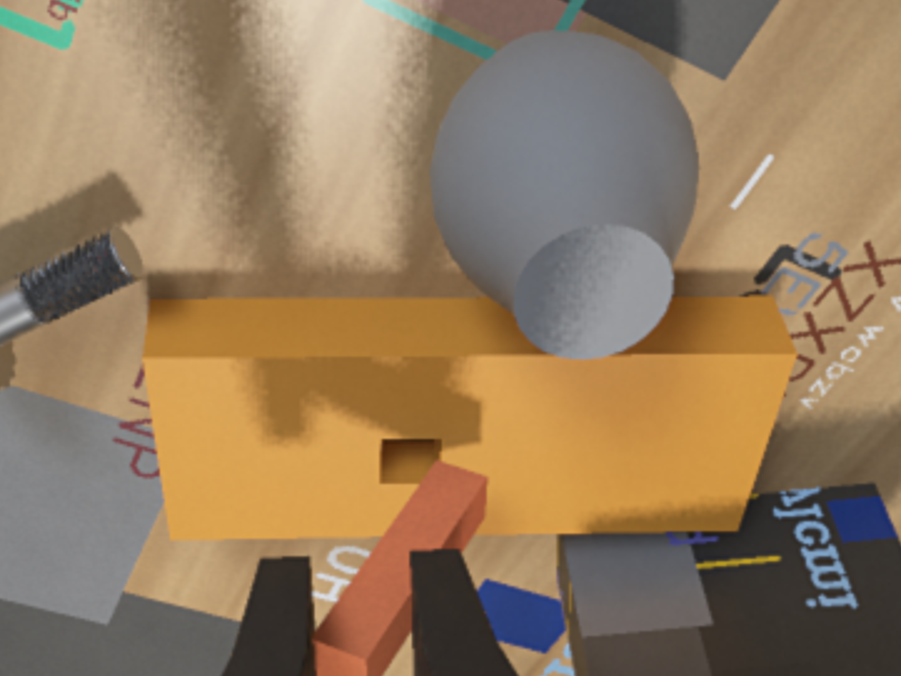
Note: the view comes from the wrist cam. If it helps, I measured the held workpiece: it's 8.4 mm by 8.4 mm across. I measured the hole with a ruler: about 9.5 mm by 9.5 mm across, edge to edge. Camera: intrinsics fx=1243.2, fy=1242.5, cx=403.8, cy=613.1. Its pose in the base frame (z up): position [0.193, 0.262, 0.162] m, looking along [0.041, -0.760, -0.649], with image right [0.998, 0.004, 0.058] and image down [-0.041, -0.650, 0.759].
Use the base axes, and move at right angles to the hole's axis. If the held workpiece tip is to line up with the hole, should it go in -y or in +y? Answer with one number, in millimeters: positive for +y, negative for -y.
-4

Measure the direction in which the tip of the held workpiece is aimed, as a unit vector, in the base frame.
[0.49, -0.01, -0.87]

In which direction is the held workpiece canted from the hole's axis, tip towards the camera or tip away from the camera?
away

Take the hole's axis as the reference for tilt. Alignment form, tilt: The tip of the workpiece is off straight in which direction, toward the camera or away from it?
The tip is off straight by 4° away from the camera.

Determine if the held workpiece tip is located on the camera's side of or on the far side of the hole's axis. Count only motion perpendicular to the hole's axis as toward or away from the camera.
camera's side

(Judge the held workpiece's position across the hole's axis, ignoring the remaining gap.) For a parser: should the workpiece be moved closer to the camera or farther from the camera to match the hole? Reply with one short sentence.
It should be moved farther from the camera.

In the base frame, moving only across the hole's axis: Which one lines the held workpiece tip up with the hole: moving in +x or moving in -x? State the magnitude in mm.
7 mm -x

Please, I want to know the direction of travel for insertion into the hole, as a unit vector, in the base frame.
[0.00, 0.00, -1.00]

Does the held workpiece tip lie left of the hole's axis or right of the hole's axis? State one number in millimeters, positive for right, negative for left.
7

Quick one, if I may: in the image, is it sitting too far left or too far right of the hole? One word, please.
right

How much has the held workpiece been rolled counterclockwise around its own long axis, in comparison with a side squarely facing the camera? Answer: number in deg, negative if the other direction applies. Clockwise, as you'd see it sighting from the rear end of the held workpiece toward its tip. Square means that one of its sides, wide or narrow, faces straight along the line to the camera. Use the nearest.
23

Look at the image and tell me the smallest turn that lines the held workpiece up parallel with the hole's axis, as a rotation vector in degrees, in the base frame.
[0, 30, 0]

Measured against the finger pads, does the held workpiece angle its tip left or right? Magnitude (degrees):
30 degrees right

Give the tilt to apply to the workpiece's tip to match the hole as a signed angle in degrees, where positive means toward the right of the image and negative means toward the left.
-29°
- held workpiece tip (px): (461, 488)
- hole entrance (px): (410, 462)
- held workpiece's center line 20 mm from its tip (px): (402, 575)
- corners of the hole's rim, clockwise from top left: (381, 440), (442, 439), (438, 483), (380, 484)
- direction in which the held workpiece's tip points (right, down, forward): [0.44, -0.67, 0.59]
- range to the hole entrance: 20.0 cm
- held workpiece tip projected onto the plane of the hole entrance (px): (455, 442)
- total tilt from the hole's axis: 30 degrees
